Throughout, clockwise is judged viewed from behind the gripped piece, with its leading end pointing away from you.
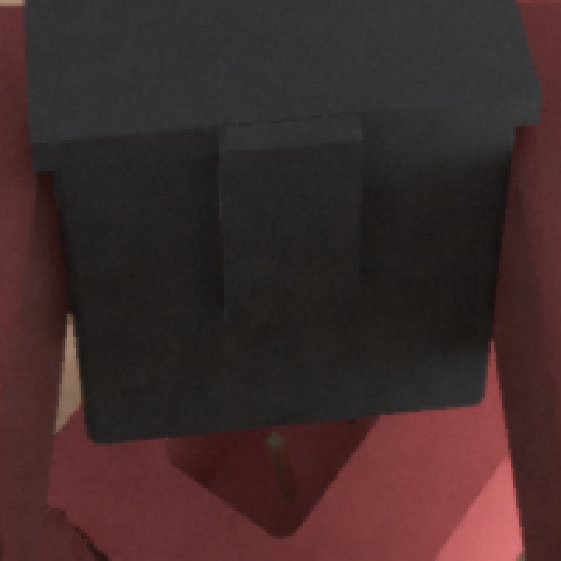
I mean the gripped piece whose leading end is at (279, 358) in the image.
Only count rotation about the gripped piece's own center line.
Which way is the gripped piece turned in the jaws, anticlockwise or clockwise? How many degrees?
6° anticlockwise
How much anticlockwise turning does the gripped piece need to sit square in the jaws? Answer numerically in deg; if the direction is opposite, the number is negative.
-6
